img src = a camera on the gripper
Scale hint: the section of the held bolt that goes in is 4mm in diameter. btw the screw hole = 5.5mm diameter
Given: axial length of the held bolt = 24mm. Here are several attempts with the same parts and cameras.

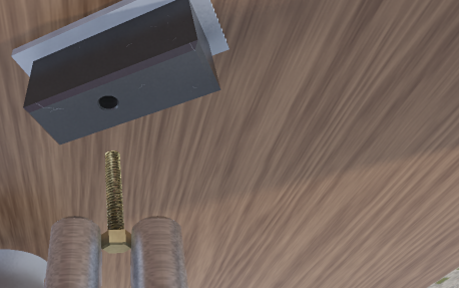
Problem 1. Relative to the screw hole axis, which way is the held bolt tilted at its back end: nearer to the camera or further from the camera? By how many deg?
further, 7°
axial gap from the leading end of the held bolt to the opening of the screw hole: 20.0 mm

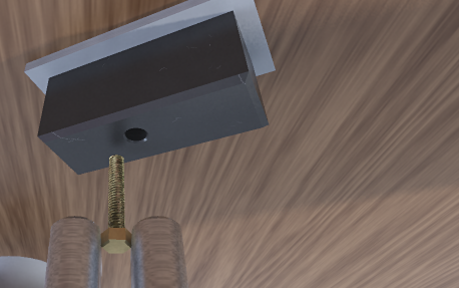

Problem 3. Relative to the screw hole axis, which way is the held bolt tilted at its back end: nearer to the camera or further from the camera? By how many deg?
nearer, 3°
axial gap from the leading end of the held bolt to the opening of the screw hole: 2.7 mm

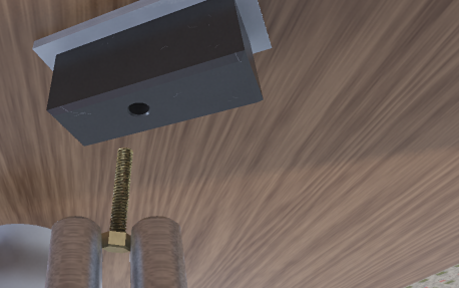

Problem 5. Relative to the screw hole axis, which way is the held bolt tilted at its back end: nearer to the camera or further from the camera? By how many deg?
further, 6°
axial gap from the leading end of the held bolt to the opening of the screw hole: 12.9 mm
